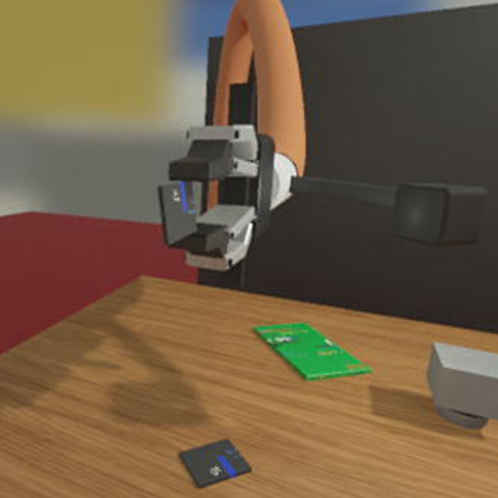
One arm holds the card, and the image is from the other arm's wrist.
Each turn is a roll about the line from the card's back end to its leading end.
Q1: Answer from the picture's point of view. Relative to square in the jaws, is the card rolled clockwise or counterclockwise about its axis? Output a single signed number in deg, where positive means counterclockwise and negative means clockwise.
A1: 8
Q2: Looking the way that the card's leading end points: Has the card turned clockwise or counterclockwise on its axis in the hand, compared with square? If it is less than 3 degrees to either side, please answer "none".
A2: clockwise
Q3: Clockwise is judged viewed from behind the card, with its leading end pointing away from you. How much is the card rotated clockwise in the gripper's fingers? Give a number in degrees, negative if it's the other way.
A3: 8
